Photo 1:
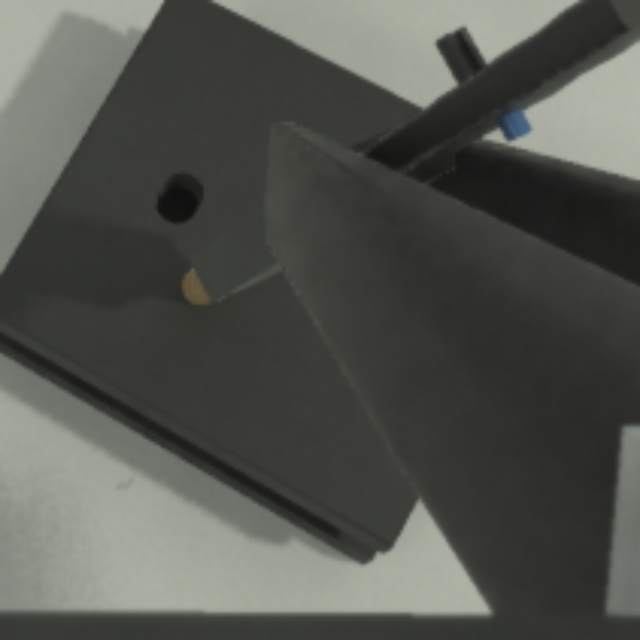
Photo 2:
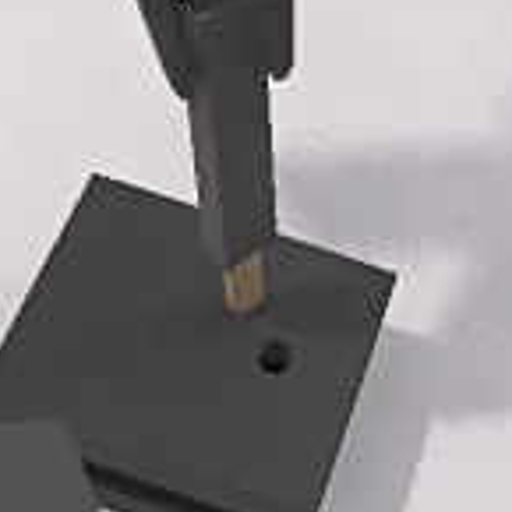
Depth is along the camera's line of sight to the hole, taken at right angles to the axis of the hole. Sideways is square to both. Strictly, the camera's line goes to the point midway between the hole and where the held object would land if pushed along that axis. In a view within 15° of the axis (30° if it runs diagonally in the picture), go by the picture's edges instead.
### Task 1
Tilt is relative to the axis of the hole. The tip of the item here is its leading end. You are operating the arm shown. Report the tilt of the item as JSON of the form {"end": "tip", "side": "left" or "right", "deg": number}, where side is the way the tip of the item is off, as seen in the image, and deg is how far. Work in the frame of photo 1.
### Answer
{"end": "tip", "side": "left", "deg": 10}
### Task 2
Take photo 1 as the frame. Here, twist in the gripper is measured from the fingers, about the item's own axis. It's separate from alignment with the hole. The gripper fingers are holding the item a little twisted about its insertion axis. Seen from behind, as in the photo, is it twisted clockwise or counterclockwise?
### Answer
Counterclockwise
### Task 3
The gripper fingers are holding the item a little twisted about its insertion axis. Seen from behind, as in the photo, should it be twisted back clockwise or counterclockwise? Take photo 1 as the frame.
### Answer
Clockwise
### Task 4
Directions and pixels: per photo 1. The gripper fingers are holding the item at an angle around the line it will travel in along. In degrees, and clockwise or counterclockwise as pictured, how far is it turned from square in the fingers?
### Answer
25 degrees, counterclockwise
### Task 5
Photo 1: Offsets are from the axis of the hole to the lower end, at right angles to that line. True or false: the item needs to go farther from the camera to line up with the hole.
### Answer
True
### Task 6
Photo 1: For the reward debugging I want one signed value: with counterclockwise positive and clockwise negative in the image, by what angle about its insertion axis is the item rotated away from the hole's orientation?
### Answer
-33°
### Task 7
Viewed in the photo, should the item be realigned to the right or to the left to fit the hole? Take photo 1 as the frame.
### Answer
Left
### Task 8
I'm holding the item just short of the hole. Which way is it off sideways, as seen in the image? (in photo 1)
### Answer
Right.
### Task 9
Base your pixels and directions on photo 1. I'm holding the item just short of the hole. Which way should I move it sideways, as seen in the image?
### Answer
Left.
